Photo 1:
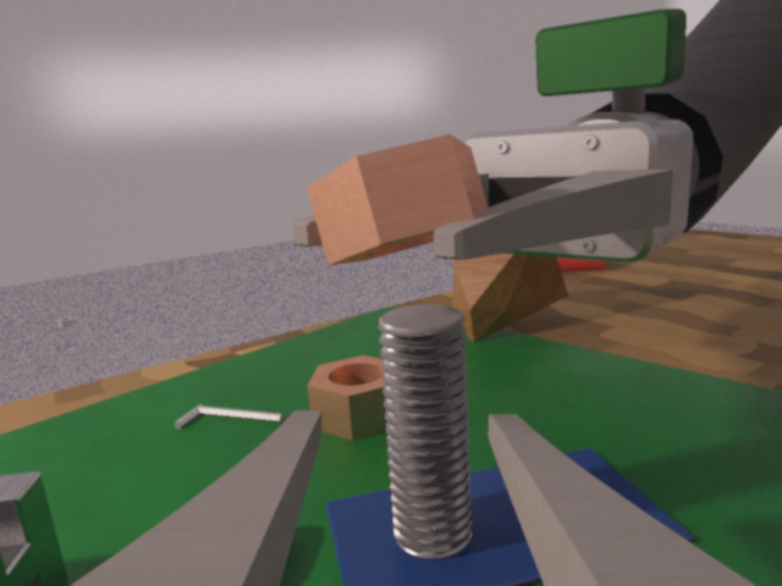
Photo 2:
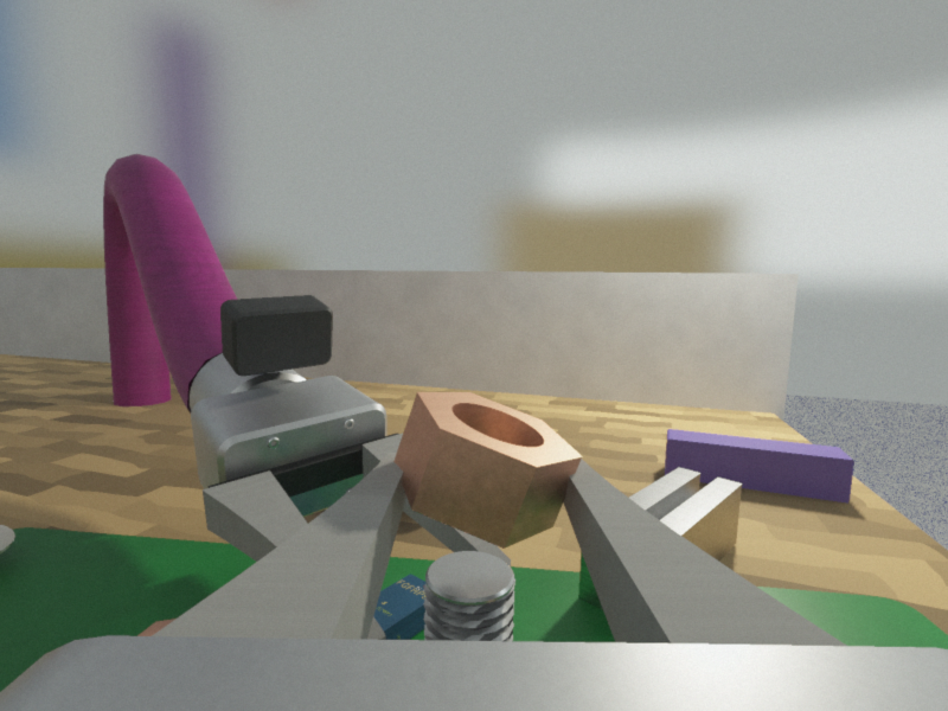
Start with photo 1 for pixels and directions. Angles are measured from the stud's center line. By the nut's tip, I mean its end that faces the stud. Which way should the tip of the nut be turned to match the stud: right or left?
Left

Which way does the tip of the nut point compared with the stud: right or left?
Right

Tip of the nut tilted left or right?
Right

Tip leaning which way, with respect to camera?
Toward the camera.

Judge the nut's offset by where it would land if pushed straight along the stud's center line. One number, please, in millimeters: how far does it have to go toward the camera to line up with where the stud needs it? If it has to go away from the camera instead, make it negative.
-1.8 mm

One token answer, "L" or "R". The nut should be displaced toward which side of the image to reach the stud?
R

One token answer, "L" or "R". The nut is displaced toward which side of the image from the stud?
L

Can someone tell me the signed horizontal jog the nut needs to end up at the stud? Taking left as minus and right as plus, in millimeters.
+1.4 mm
